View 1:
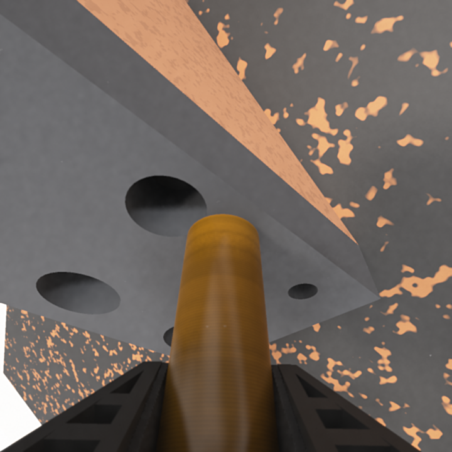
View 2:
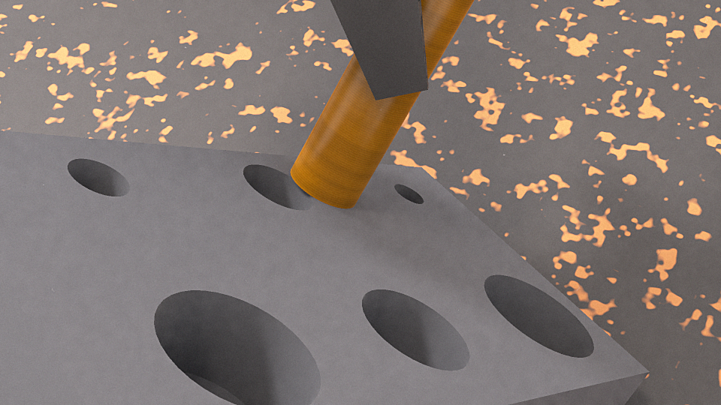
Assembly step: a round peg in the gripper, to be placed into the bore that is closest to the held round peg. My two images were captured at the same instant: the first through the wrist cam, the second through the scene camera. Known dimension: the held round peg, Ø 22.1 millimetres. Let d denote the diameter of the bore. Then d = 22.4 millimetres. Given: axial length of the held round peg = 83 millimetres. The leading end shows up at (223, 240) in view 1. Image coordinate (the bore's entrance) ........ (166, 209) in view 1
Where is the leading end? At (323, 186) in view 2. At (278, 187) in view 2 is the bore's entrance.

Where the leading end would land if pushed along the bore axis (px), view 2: (323, 187)

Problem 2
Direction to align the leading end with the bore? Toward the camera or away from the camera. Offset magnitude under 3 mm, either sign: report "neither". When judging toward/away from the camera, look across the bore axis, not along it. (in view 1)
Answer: Toward
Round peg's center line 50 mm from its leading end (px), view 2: (403, 44)
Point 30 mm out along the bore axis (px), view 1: (143, 307)
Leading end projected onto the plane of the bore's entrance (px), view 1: (223, 240)
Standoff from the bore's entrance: 0.1 mm
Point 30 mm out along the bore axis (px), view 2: (326, 98)
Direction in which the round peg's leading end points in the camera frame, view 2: [-0.47, 0.80, 0.36]
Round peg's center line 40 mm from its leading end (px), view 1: (219, 381)

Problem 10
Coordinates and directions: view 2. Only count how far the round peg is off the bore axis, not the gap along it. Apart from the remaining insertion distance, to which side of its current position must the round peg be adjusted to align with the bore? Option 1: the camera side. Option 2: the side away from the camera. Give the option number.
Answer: 1
